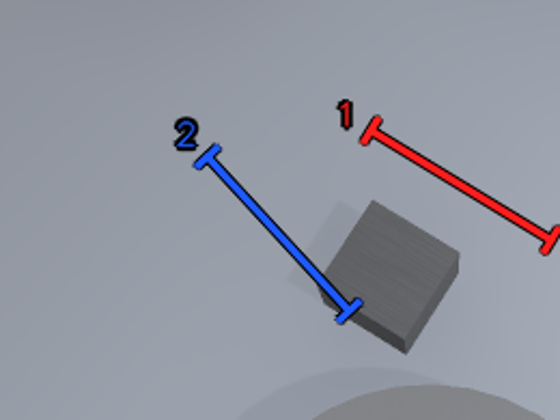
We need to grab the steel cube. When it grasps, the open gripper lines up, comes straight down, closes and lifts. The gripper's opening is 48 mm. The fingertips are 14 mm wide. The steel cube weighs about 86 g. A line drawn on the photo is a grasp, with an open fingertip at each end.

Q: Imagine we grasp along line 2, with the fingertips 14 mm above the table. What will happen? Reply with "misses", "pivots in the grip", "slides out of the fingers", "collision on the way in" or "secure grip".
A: collision on the way in
